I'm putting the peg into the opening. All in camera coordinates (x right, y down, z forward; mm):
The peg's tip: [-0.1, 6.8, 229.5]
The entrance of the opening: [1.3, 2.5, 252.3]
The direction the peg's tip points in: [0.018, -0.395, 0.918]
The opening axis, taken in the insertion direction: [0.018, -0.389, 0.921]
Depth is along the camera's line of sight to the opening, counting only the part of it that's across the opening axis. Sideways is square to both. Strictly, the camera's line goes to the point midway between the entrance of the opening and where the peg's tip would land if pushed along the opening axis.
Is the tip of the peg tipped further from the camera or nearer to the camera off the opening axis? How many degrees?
nearer, 0.4 degrees
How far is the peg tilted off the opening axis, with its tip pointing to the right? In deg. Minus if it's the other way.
0.0
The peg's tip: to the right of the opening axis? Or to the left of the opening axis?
left
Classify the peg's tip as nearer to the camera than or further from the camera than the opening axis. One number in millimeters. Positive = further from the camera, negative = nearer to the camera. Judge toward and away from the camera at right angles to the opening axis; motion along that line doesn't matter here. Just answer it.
-4.9
